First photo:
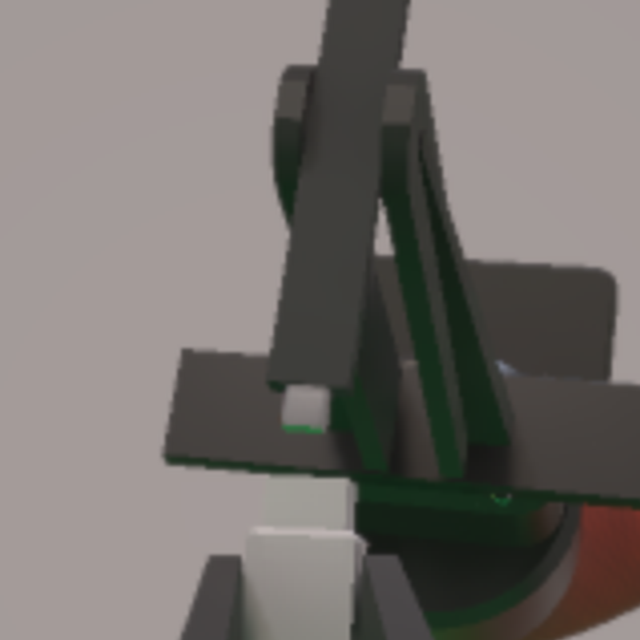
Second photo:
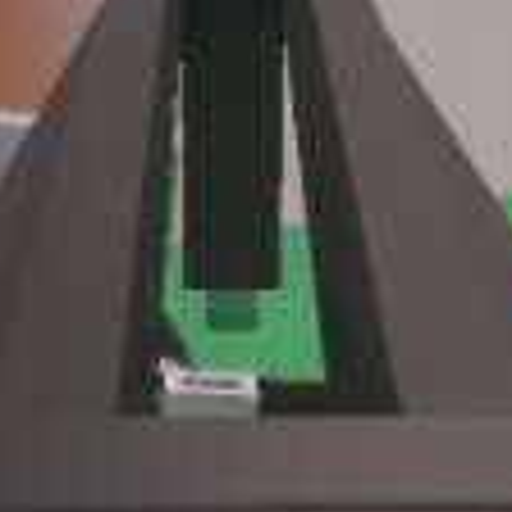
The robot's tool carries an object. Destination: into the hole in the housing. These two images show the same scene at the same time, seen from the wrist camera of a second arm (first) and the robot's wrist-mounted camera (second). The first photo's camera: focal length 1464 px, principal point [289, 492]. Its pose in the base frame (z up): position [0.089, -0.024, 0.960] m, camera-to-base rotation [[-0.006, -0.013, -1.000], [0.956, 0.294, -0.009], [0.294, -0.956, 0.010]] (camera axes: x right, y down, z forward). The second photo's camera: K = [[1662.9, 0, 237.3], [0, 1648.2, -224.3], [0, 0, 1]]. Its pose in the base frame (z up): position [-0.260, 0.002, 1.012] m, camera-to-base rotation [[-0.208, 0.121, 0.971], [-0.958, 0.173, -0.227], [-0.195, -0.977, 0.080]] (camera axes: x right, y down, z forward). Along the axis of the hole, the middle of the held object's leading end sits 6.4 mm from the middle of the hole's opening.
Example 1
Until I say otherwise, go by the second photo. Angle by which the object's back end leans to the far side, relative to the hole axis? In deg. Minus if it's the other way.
-10.4

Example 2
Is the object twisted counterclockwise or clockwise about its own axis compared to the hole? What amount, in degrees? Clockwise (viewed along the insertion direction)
Unclear from this view: probably between 19.0 degrees clockwise and 21.0 degrees counterclockwise. A closer look or another angle would help.

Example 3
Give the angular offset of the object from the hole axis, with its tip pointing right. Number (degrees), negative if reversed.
3.3

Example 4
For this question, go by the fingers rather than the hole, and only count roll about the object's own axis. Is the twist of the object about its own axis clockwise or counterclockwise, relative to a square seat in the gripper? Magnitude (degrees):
Can't tell exactly from this view: somewhere between 26.0 degrees clockwise and 14.0 degrees counterclockwise. I'd look again from closer, or from another side.
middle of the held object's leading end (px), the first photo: [302, 428]
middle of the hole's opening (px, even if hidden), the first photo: [311, 480]
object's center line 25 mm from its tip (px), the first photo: [332, 239]
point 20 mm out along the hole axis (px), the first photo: [320, 313]
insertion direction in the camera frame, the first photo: [-0.06, 0.99, -0.12]
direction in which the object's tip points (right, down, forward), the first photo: [-0.15, 0.95, -0.28]
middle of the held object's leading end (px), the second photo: [231, 327]
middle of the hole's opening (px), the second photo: [210, 382]
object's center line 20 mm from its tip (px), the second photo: [232, 143]
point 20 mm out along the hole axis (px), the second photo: [222, 191]
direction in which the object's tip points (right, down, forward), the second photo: [0.00, 0.99, 0.15]
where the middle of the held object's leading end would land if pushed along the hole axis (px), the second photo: [227, 389]
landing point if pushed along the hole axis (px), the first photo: [299, 482]
